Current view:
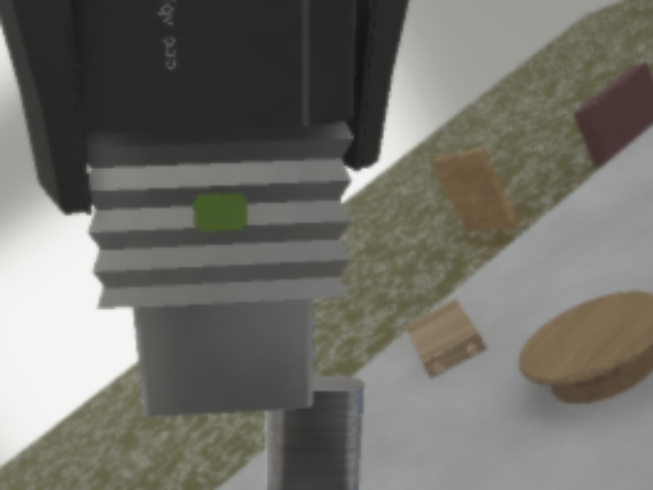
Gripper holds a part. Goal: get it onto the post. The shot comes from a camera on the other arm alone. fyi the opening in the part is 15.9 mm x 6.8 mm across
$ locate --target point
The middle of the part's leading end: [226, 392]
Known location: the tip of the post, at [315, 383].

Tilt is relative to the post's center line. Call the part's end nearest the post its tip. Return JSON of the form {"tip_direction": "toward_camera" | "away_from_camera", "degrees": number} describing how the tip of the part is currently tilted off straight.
{"tip_direction": "away_from_camera", "degrees": 3}

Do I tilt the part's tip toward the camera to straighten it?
Yes.

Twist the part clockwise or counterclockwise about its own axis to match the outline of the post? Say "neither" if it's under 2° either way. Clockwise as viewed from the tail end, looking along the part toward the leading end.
clockwise

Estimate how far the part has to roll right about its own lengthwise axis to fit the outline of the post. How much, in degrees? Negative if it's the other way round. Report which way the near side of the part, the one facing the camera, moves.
-6

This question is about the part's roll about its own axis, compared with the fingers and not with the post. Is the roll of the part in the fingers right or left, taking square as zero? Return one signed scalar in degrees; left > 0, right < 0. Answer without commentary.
22

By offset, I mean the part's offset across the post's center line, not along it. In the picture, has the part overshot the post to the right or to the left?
It has overshot to the left.

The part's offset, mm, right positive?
-13 mm

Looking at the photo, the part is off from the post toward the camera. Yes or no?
Yes

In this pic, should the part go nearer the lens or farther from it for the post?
Farther

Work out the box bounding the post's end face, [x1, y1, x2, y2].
[266, 376, 364, 390]

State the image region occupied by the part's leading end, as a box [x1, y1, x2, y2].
[142, 368, 313, 419]

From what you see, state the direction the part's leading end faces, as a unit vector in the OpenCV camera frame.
[0.02, 0.88, 0.47]

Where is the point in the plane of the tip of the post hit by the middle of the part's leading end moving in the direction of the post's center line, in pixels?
[226, 412]

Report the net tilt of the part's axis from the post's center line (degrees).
3°
